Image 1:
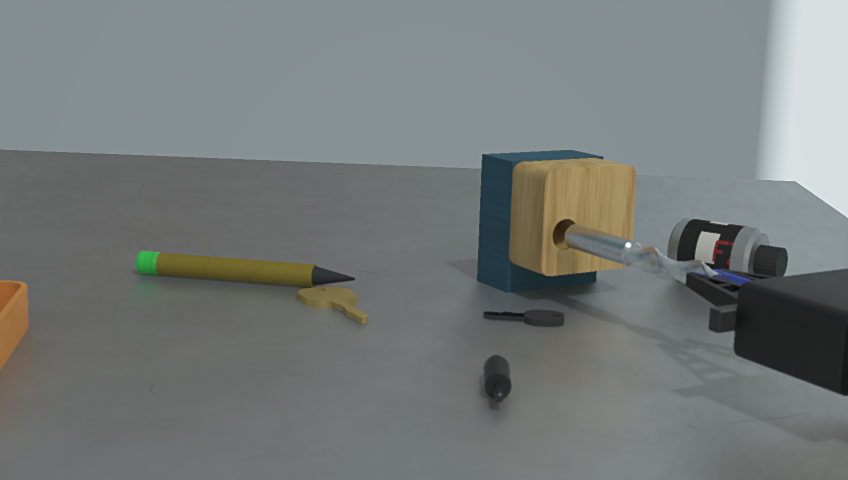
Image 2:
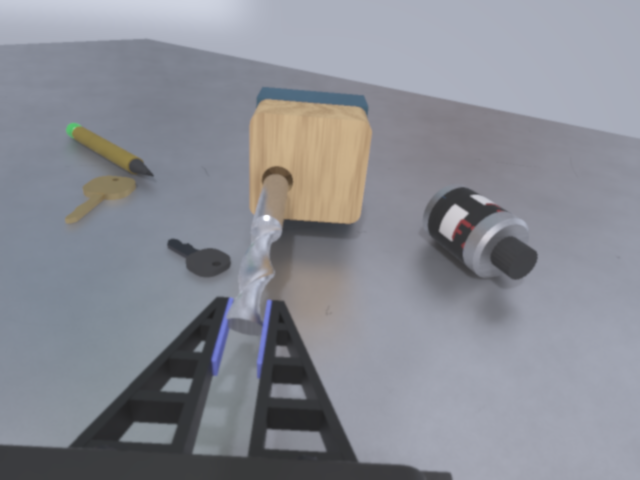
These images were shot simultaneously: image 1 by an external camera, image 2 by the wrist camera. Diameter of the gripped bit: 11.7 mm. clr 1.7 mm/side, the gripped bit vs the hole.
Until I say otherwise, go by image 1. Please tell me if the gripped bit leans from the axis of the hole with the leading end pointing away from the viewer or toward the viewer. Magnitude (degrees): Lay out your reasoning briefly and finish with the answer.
Leading end at (572, 235)
50 mm back along its center line: (641, 256)
If it were straight, that would be at (641, 256)
The difference has a component of 0.0 px toward the viewer
At about 1.7 px/mm, that's 0.0 / 1.7 = 0.0 mm
Its back end leans asin(0.0 / 50) = 0° that way
Final answer: 0 degrees
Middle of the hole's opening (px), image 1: (565, 234)
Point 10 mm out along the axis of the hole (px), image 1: (577, 238)
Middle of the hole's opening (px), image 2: (277, 181)
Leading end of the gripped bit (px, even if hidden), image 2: (276, 185)
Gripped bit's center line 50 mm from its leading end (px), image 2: (264, 237)
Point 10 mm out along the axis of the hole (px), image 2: (275, 189)
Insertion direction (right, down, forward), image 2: [0.00, -0.49, 0.87]
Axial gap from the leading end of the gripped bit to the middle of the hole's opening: 6.2 mm
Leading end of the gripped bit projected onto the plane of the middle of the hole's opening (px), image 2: (277, 180)
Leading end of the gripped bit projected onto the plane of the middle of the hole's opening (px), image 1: (565, 233)
